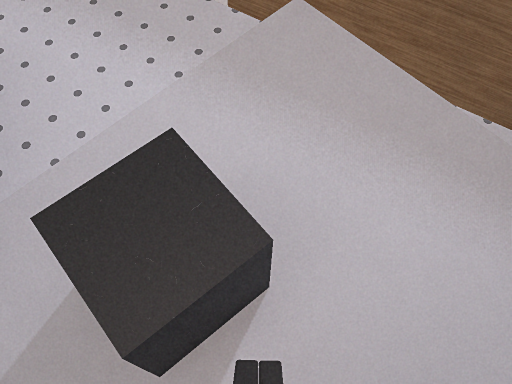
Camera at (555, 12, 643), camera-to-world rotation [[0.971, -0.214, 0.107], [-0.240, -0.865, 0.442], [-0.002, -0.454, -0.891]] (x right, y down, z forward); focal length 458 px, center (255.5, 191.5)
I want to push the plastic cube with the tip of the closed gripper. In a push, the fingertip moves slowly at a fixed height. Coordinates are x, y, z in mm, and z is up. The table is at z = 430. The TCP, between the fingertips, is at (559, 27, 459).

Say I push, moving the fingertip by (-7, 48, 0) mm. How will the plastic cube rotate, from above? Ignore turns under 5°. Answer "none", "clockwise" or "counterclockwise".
counterclockwise

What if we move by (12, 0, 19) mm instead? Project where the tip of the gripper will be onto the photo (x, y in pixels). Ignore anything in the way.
(291, 365)
